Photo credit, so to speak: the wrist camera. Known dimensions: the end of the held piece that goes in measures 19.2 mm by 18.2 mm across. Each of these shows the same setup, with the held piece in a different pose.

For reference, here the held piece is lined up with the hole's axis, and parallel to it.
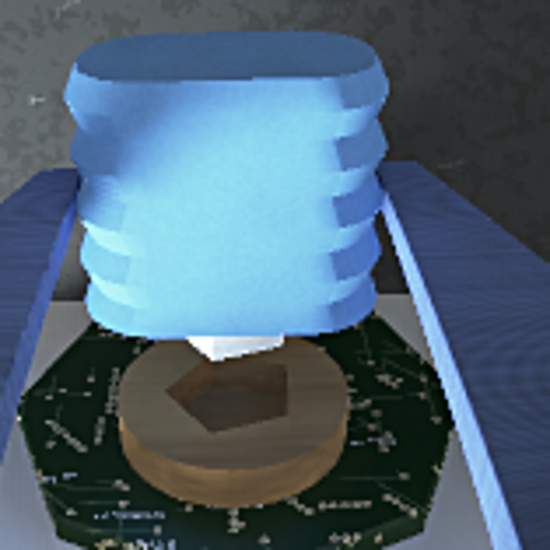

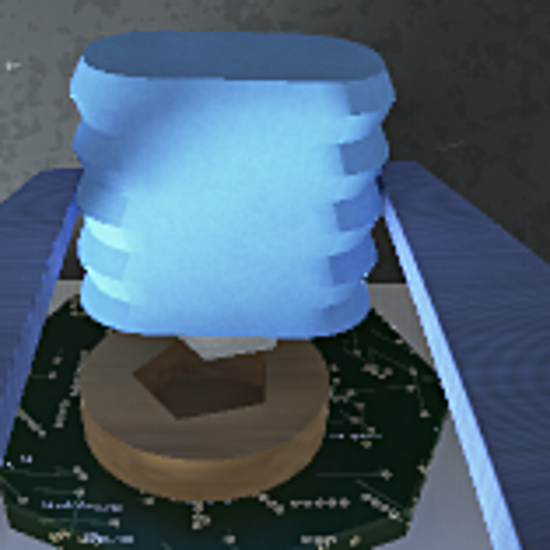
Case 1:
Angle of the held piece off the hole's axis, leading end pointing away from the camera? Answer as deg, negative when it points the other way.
0
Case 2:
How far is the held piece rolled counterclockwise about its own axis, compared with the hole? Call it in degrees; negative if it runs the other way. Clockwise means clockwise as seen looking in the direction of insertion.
+1
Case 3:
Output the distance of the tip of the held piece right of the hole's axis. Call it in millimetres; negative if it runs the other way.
+3
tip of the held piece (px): (224, 327)
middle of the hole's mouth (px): (204, 375)
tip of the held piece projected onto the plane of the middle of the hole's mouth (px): (224, 349)
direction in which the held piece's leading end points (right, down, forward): [-0.01, 0.90, 0.44]
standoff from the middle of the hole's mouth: 5 mm

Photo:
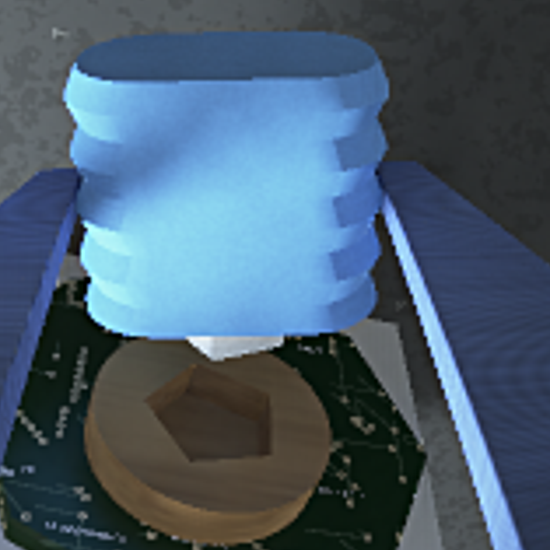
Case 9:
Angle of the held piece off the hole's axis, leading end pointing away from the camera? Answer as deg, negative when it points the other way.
-3
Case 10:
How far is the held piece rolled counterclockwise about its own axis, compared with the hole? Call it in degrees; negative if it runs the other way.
0
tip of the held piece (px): (231, 327)
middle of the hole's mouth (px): (214, 413)
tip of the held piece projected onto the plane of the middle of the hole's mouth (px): (216, 369)
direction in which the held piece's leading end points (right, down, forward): [0.04, 0.90, 0.44]
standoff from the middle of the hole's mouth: 10 mm

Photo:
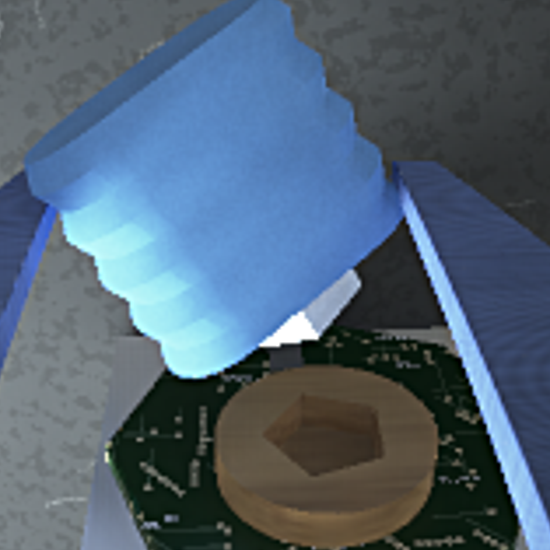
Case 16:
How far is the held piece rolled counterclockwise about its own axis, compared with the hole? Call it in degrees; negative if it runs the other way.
+24
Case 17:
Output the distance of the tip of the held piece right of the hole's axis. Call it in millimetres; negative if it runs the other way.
-4
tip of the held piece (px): (308, 309)
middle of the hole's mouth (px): (327, 432)
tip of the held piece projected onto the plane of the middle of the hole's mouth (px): (302, 434)
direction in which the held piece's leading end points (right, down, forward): [0.56, 0.77, 0.30]
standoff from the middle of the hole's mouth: 27 mm
